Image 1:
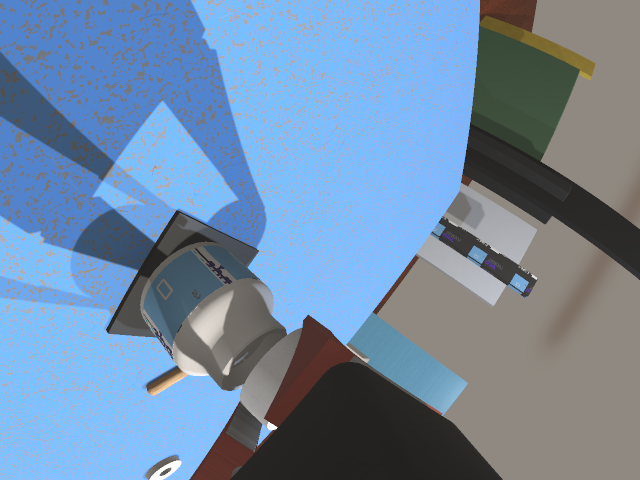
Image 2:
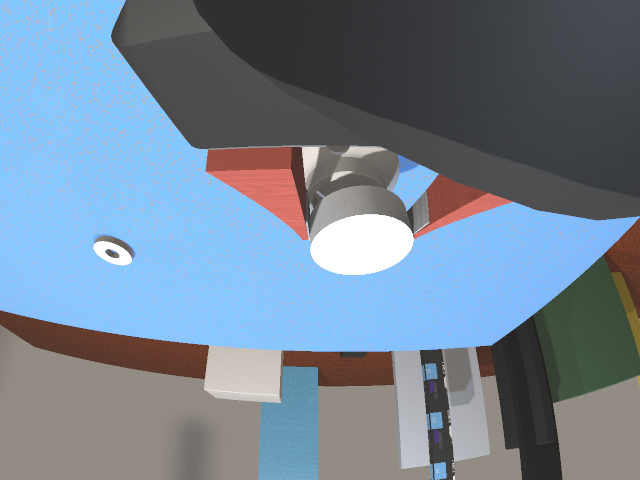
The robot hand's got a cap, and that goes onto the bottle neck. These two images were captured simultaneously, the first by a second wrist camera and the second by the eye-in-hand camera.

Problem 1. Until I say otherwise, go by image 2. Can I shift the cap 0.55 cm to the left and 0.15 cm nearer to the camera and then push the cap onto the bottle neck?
Not yet. Tilt the cap's back end 3 degrees to the left, pivoting on its leading end. Then make that move, and slide it straight on.
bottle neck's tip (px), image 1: [255, 360]
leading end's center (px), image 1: [278, 367]
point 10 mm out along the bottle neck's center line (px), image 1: [269, 374]
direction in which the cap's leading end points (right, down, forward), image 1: [-0.76, -0.49, 0.44]
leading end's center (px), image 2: [358, 220]
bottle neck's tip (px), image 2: [346, 203]
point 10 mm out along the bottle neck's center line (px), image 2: [347, 217]
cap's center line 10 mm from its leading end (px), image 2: [360, 235]
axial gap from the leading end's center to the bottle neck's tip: 1.14 cm
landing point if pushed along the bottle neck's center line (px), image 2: [356, 204]
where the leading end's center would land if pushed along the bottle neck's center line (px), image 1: [262, 352]
